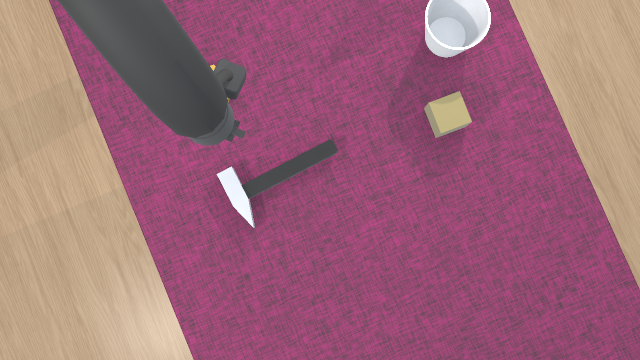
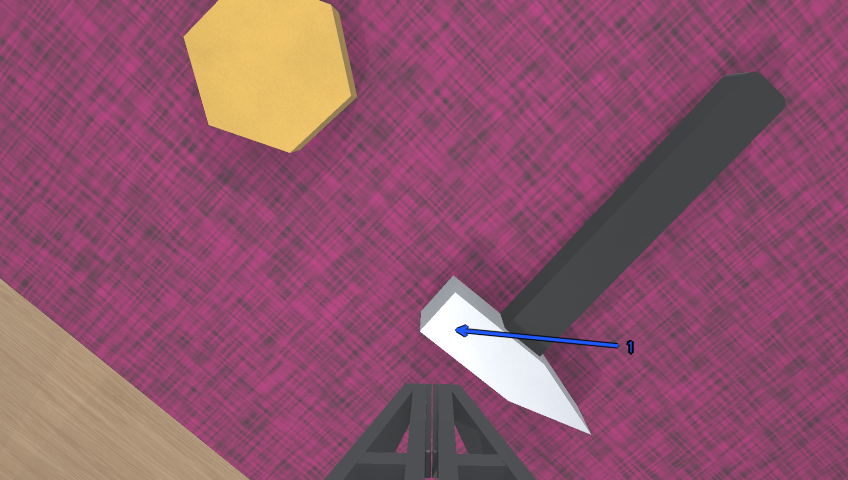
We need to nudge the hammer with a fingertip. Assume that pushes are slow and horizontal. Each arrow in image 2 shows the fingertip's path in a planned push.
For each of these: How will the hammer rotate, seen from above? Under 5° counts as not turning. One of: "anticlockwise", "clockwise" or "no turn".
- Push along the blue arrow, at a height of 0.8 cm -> anticlockwise
